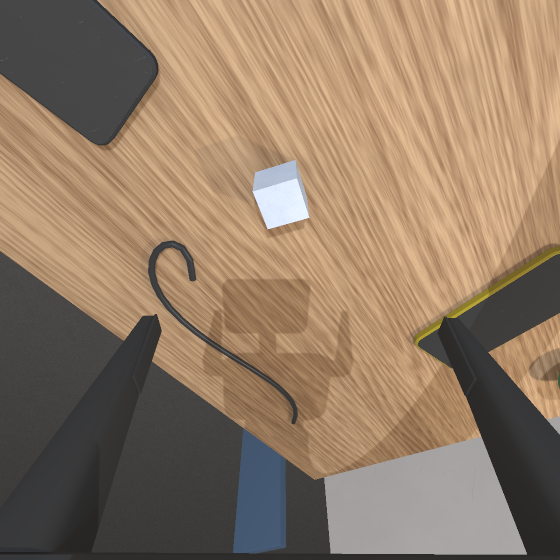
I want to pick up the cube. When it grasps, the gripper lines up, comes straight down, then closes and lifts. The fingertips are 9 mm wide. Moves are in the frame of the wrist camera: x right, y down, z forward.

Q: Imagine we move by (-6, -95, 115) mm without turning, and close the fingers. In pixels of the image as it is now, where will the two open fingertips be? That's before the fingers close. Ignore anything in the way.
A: (206, 161) and (356, 162)

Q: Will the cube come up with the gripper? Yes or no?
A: No

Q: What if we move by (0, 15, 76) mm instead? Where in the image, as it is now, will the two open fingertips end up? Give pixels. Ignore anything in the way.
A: (203, 333) and (381, 334)

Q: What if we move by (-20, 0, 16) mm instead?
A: (121, 317) and (372, 319)
